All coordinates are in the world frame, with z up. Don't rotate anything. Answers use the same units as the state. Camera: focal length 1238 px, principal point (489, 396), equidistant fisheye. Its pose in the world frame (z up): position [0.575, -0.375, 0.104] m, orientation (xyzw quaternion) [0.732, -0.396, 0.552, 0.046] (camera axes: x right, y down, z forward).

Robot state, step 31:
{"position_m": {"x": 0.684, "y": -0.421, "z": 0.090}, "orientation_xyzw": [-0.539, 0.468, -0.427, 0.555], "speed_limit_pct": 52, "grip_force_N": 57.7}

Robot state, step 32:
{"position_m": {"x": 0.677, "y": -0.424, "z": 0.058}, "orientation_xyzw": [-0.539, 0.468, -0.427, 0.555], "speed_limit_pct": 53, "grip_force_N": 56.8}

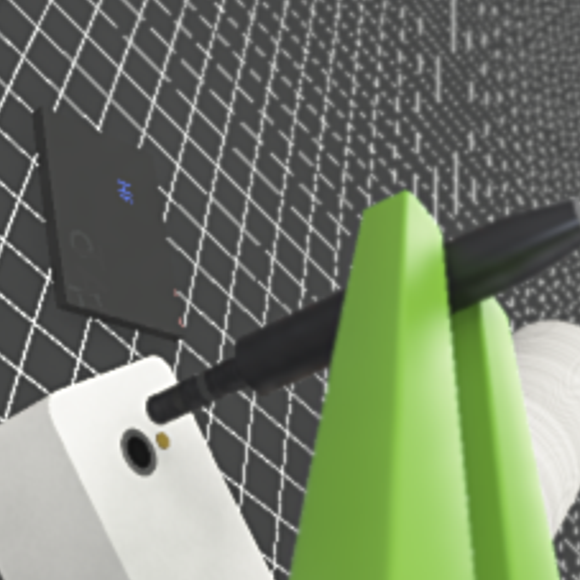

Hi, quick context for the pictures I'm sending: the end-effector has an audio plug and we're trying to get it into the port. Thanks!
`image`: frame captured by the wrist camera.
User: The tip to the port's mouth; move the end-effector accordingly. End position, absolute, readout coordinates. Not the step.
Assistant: {"x": 0.676, "y": -0.427, "z": 0.053}
